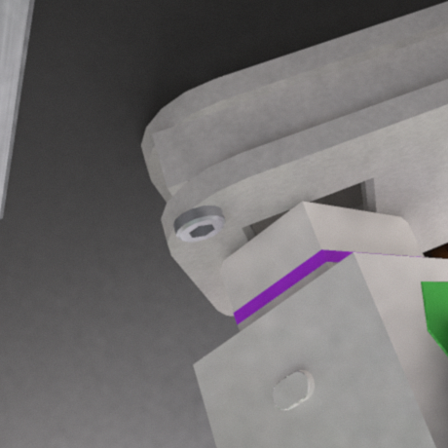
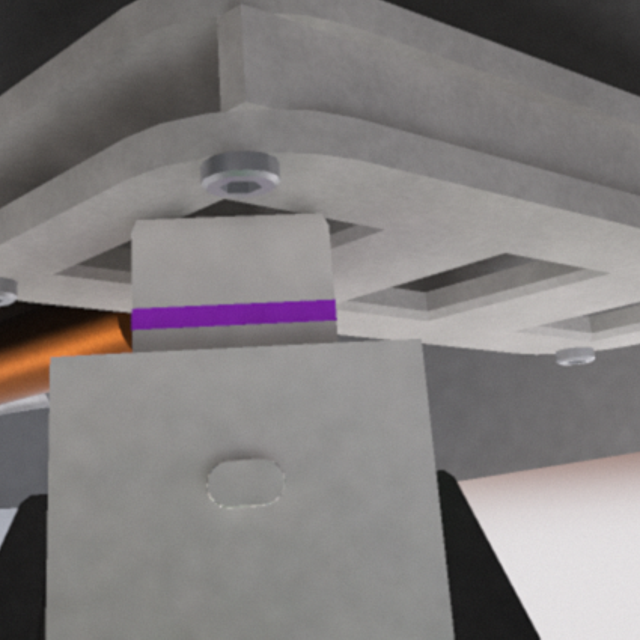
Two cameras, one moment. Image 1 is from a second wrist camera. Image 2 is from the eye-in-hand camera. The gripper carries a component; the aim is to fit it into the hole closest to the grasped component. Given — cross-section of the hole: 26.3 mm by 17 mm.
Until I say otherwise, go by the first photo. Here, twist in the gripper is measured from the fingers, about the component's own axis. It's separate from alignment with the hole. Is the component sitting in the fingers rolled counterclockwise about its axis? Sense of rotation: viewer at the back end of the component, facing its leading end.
no
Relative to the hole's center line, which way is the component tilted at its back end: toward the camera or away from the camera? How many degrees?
away, 1°
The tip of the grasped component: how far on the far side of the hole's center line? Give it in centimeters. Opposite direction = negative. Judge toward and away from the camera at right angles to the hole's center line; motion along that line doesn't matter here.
-0.20
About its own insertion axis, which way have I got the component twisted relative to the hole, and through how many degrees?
Counterclockwise, through 35 degrees.
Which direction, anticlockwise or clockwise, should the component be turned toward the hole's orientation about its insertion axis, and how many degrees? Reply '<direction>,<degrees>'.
clockwise,35
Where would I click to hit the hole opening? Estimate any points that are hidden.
(319, 239)
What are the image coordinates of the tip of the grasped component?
(318, 237)
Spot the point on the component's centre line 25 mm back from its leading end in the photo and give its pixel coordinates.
(383, 399)
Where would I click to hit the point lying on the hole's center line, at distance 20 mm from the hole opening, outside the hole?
(367, 364)
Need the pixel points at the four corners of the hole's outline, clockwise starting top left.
(250, 227), (367, 183), (374, 248), (279, 286)
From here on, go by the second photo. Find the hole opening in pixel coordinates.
(213, 252)
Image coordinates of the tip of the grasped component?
(224, 252)
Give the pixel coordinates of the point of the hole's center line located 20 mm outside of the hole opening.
(221, 470)
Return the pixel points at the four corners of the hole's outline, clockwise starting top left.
(66, 273), (226, 203), (370, 230), (202, 290)
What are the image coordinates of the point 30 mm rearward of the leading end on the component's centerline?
(240, 596)
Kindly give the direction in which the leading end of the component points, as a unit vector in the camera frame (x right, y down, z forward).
[-0.06, -0.93, 0.37]
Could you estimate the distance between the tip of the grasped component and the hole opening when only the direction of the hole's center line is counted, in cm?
0.04 cm
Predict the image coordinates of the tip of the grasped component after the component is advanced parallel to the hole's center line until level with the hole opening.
(224, 247)
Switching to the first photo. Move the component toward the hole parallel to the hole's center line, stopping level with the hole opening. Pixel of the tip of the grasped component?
(317, 234)
